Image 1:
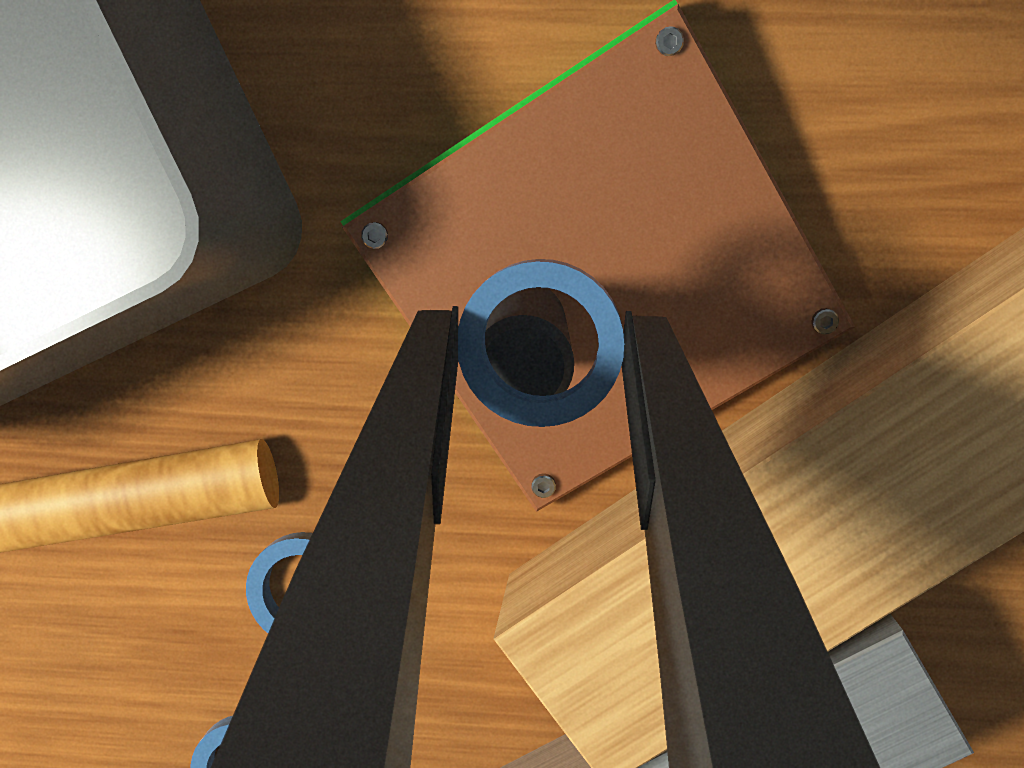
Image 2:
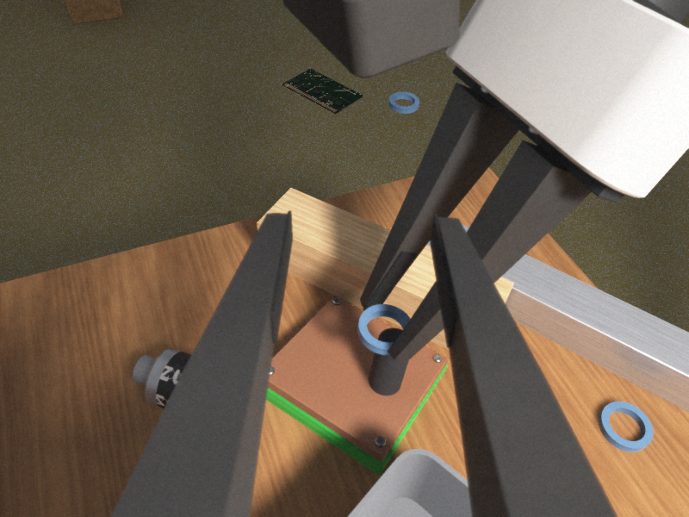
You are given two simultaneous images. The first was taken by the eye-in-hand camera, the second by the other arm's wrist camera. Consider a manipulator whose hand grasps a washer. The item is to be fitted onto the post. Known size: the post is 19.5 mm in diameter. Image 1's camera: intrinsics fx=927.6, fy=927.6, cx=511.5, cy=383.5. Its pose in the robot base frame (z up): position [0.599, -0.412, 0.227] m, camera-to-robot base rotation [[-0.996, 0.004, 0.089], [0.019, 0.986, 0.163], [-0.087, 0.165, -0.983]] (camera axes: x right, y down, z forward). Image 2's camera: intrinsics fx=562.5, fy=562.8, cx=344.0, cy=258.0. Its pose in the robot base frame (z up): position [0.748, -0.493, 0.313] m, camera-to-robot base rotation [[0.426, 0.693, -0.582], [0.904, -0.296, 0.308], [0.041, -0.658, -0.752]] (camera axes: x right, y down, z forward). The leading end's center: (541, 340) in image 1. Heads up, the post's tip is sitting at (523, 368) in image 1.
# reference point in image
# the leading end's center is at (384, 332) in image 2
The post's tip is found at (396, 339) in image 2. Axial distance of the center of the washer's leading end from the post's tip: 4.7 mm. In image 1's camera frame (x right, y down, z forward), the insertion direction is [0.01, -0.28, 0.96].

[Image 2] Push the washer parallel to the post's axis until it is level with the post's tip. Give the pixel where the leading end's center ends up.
(383, 337)
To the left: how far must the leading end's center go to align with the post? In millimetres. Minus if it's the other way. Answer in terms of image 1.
3.3
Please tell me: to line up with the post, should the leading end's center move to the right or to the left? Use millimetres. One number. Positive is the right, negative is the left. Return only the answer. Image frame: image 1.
-3.3
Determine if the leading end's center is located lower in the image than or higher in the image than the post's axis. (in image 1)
higher
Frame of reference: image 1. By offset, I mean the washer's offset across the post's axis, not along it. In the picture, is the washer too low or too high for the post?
It's too high in the picture.
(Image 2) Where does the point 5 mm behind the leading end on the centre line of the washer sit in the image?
(386, 326)
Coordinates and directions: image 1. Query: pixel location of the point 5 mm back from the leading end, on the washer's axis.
(539, 345)
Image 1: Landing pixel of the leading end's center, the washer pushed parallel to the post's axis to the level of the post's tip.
(541, 334)
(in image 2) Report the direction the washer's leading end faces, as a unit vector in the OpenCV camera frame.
[-0.10, 0.67, 0.74]
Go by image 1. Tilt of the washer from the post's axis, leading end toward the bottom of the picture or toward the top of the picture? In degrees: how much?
down, 3°
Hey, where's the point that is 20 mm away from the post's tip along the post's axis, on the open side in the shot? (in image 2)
(403, 314)
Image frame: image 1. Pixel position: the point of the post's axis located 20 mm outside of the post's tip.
(522, 399)
